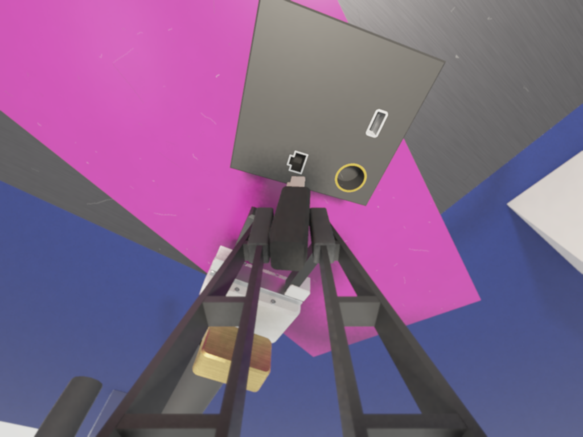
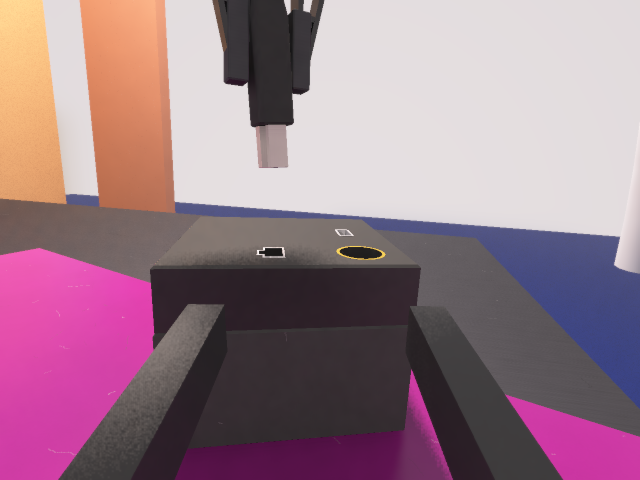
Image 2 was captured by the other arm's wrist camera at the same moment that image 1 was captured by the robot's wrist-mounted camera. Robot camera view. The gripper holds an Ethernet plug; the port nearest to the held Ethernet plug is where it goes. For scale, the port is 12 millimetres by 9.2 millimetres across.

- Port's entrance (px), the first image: (298, 162)
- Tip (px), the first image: (298, 187)
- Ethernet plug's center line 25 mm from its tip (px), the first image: (294, 210)
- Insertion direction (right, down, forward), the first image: [0.02, -0.56, 0.83]
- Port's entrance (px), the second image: (273, 252)
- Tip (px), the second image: (274, 167)
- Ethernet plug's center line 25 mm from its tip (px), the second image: (270, 96)
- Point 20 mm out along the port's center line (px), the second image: (274, 202)
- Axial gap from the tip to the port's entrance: 33.0 mm
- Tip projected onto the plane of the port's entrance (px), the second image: (273, 252)
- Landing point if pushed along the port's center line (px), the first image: (298, 162)
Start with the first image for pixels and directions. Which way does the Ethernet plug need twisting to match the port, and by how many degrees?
Clockwise, 17°
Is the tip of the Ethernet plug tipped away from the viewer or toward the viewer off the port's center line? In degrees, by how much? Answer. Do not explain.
3° away
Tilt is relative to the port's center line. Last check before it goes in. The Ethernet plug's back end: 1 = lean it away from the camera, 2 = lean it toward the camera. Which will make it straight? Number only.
1
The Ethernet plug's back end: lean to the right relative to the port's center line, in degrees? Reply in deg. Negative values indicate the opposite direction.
-4
